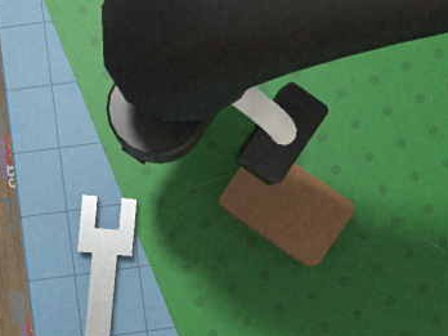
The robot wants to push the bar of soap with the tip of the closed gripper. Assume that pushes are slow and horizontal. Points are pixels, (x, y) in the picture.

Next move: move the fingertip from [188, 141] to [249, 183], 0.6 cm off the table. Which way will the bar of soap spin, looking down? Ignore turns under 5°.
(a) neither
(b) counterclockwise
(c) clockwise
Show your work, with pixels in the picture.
In the picture, it goes mostly right.
The center of mass is at [285, 205].
The push's line passes through the center of mass.
Pushing right, through the center of mass, slides it with almost no turn.
Answer: a
